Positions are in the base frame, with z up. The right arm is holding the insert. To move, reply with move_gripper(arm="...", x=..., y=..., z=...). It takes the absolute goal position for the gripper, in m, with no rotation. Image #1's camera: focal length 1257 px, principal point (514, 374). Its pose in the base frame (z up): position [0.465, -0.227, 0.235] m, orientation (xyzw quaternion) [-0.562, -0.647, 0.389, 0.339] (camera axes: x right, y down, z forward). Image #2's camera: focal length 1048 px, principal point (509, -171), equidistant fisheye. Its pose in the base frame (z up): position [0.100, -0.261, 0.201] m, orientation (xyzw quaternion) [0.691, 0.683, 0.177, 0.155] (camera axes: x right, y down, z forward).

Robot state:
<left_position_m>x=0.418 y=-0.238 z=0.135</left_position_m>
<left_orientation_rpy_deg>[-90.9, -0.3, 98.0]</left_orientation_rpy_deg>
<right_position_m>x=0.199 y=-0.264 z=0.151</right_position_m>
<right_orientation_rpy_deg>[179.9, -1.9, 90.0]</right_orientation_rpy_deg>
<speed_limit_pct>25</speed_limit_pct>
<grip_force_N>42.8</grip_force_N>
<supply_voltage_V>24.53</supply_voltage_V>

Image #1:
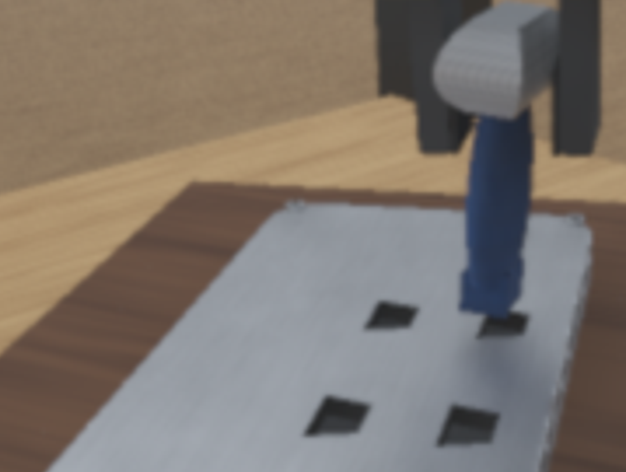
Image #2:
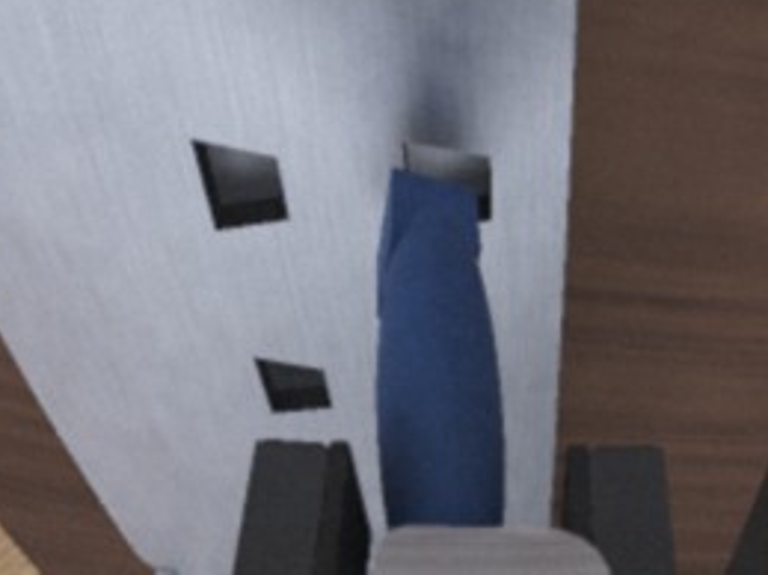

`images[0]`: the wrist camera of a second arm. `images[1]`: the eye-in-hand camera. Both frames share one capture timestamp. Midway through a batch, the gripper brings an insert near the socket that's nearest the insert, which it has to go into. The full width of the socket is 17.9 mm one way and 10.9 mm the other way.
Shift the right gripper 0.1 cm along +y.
move_gripper(arm="right", x=0.199, y=-0.263, z=0.151)
